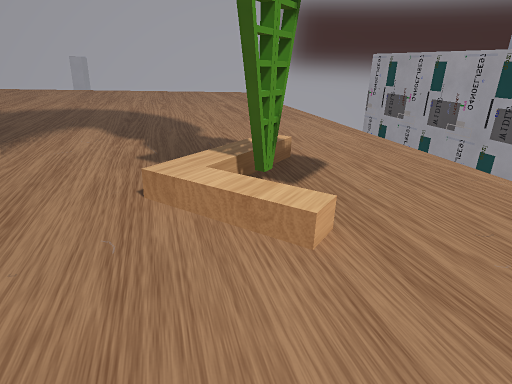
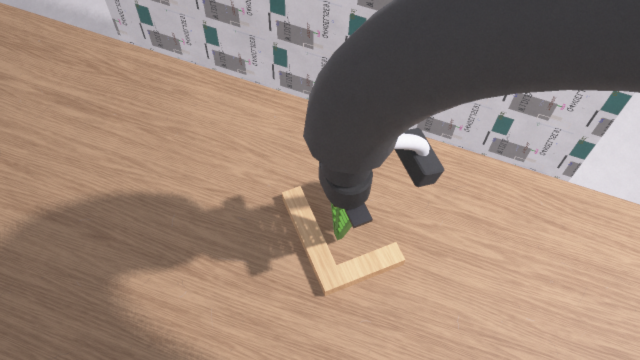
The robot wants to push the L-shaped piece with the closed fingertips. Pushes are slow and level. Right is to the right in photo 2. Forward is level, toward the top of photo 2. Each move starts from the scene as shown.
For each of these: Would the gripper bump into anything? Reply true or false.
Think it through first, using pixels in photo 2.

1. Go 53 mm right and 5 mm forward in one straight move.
Path of the gripper's tip: (338, 236) to (386, 232)
Height above the table: 9 mm to 9 mm
Nothing is in the way.
Answer: false

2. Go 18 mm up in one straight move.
Path of the gripper's tip: (338, 236) to (339, 229)
Height above the table: 9 mm to 27 mm
Nothing is in the way.
Answer: false

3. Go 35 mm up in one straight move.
Path of the gripper's tip: (338, 236) to (339, 222)
Height above the table: 9 mm to 44 mm
Nothing is in the way.
Answer: false
